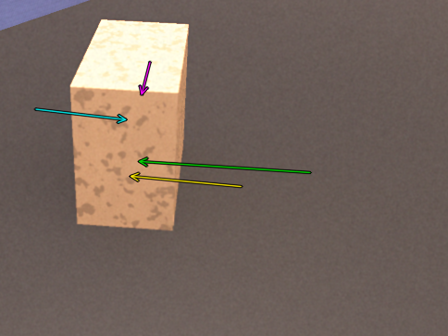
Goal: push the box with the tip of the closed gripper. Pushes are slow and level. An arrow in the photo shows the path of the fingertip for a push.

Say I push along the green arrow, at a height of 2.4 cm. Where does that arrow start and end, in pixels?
From (310, 172) to (139, 161)

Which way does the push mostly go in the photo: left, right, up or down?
left

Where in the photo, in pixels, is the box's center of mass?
(135, 119)

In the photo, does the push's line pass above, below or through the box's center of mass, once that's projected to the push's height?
Below it

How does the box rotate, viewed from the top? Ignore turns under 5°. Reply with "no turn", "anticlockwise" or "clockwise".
clockwise
